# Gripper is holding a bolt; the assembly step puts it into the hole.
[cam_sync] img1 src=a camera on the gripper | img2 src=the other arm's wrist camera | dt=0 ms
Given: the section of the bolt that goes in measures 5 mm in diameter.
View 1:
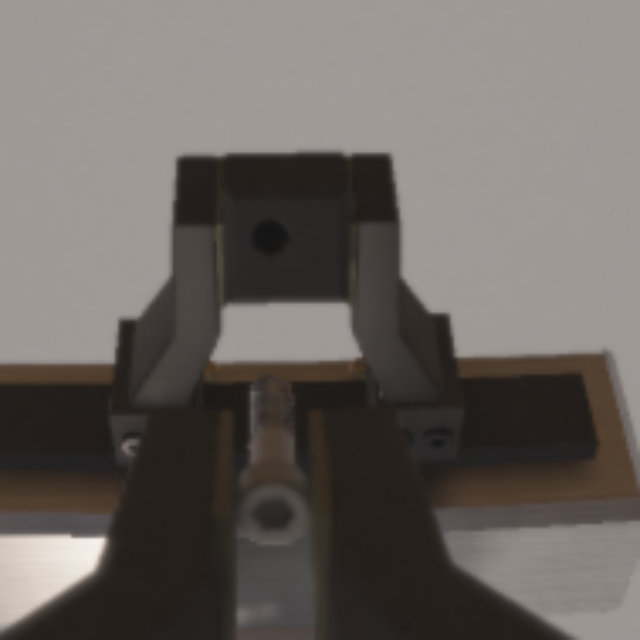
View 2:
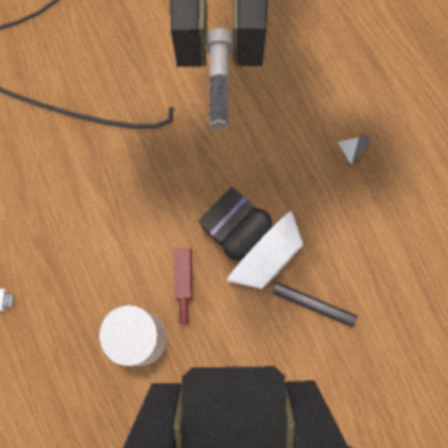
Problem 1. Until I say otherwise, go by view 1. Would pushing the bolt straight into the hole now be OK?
Yes. It's lined up and straight, so push it straight in.
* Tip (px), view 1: [271, 392]
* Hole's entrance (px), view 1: [270, 237]
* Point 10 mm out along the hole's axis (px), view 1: [271, 256]
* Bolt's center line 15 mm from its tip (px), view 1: [272, 450]
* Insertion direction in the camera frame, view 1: [-0.02, -0.26, 0.97]
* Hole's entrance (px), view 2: [221, 366]
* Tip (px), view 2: [218, 126]
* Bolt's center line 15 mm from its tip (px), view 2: [218, 76]
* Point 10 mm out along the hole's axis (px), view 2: [220, 323]
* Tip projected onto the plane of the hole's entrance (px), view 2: [220, 366]
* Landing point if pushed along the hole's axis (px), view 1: [268, 238]
